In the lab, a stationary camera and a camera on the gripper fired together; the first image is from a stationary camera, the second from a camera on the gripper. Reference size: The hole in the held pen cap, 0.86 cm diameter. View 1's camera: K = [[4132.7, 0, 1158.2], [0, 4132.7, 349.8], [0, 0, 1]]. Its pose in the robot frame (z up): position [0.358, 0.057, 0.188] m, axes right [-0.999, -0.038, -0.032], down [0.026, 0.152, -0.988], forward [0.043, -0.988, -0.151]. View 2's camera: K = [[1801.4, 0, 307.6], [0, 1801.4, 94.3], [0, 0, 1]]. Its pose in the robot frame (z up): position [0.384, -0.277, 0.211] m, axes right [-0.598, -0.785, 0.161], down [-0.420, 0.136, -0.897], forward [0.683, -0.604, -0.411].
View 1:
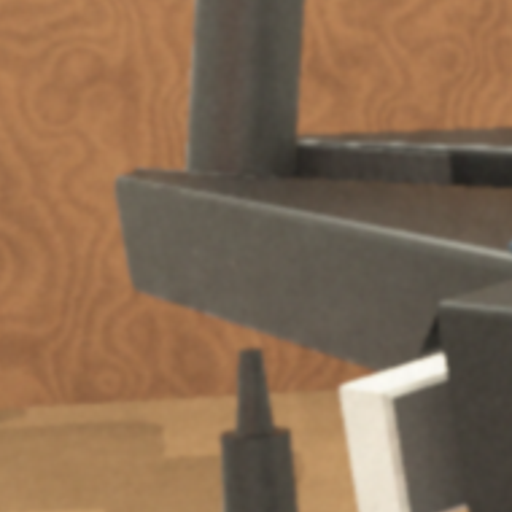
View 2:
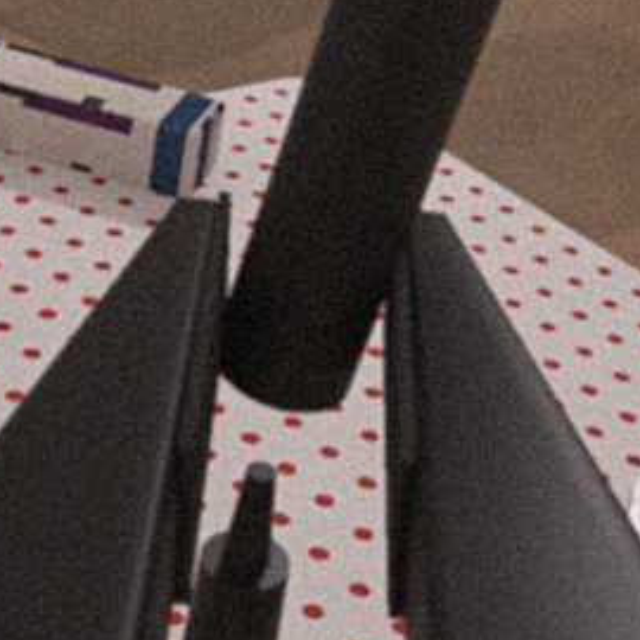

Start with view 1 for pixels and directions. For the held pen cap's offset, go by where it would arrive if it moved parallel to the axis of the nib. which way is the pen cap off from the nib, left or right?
left
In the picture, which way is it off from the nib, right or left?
left
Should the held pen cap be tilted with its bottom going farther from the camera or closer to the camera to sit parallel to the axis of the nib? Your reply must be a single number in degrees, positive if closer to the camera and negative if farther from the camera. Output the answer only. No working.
-4.6
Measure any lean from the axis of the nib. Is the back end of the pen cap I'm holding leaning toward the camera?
No.
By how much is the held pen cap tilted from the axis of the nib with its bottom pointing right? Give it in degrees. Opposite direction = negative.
-6.9
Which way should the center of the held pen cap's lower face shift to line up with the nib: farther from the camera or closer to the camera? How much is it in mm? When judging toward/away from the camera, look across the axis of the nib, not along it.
1.4 mm closer
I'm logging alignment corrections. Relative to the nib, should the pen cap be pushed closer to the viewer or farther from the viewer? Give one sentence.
It should be pushed closer to the viewer.
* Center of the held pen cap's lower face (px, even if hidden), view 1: (234, 270)
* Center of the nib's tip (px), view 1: (250, 349)
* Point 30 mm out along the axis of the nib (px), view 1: (230, 54)
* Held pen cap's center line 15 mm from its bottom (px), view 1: (243, 122)
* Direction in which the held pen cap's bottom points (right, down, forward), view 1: [-0.07, 1.00, 0.05]
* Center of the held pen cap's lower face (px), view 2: (279, 370)
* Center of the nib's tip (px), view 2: (261, 470)
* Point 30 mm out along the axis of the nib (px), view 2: (326, 119)
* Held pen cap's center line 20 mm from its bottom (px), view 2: (362, 144)
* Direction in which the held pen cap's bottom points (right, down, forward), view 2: [-0.30, 0.86, 0.41]
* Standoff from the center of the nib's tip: 8.0 mm
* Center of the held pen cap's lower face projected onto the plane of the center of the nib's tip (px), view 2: (263, 457)
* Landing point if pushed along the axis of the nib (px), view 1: (240, 348)
